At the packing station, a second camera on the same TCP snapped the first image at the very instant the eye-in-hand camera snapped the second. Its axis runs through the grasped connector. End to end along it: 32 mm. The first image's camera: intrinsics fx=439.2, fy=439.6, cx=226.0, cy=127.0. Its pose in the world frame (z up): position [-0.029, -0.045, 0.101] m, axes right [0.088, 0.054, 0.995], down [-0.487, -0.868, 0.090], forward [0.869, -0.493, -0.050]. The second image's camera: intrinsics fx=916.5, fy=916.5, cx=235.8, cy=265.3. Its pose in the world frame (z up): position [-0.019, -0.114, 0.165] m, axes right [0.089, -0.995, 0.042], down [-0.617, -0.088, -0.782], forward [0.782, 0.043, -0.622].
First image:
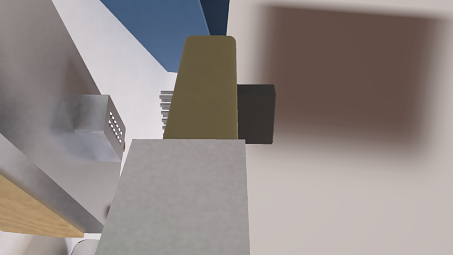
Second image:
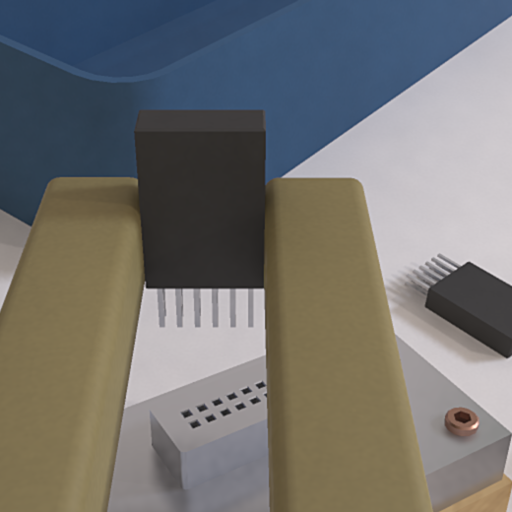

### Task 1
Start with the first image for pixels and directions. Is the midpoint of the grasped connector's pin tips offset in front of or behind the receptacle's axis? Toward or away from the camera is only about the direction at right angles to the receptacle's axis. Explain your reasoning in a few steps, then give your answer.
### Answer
The first image: leading end at (162, 114), receptacle at (115, 129)
The second image: leading end at (206, 320), receptacle at (228, 403)
Let g be the gap along the axis, d the offset away from the first image's camera, and s the offset downward in the first image
s ≈ -4.5 mm
In the first image it looks 12.8 mm out along the axis: 0.97 g + 0.25 d = 12.8
In the second image it looks -3.0 mm across the axis (right is positive): 0.57 d + 0.82 s = -3.0
Solving: g = 12.9 mm, d = 1.2 mm
Answer: Behind
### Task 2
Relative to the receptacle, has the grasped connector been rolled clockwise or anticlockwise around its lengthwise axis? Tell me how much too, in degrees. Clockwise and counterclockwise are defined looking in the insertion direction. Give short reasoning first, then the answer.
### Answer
Across its leading end, its midline runs from (160, 93) to (163, 133)
Matched to the receptacle, that would run from (158, 102) to (165, 124)
So it's rolled about 31° clockwise
Answer: Clockwise, 31°
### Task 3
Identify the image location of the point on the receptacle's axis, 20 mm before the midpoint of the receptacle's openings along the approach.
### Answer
(186, 130)
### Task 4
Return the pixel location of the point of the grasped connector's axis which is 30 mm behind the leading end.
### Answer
(267, 114)
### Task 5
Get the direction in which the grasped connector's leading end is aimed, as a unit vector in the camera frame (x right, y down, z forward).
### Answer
[-1.00, -0.01, 0.01]
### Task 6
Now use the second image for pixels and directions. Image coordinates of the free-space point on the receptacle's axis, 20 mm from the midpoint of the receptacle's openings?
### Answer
(226, 294)
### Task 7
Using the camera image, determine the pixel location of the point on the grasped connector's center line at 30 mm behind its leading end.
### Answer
(201, 131)
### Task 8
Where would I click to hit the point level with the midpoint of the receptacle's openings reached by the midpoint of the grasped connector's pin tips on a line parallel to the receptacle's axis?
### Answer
(208, 387)
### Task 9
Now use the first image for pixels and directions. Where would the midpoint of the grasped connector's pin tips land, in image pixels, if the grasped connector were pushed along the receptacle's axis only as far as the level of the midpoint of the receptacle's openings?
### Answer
(116, 113)
